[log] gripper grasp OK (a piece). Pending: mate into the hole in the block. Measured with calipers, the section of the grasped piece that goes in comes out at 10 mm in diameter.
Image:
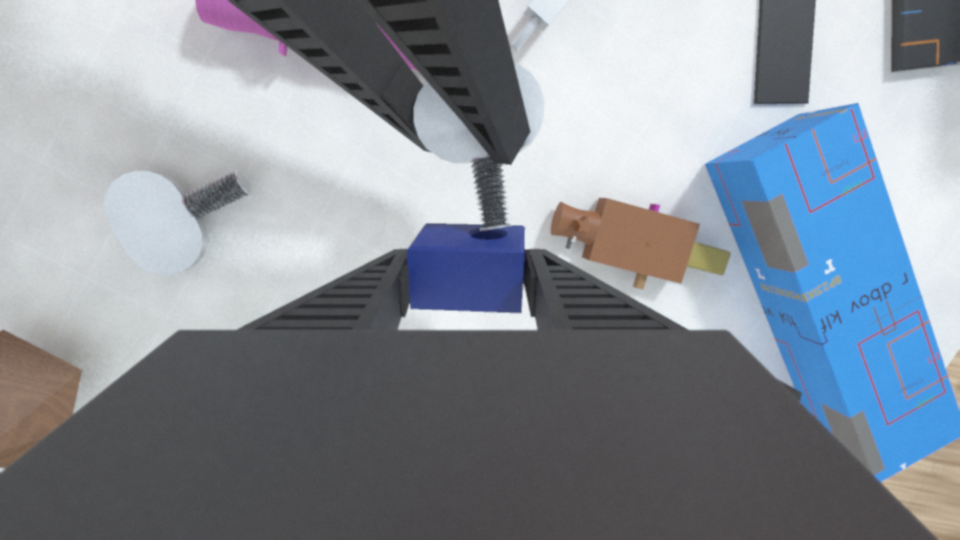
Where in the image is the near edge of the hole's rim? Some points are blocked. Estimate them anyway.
[487, 238]
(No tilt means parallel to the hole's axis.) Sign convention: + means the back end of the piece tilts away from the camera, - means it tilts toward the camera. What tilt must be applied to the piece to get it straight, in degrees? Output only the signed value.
-17.0
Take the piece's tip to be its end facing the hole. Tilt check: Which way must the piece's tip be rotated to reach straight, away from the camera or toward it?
The tip must be rotated 17.0° away from the camera.
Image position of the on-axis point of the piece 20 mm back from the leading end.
[486, 161]
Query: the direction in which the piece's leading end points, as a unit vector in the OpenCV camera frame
[0.14, 0.99, 0.08]
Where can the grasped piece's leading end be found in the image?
[496, 229]
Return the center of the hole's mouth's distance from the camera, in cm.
16.2 cm
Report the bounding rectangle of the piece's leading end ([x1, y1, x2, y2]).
[480, 226, 511, 231]
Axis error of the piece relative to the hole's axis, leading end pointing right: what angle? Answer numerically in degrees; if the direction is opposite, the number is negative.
8.4
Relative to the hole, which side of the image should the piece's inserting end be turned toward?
Left
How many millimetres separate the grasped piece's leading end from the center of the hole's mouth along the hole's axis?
2 mm
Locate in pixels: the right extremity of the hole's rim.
[505, 233]
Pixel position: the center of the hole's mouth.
[487, 233]
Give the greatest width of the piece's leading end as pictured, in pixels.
32 px
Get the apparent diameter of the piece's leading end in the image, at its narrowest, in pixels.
0 px
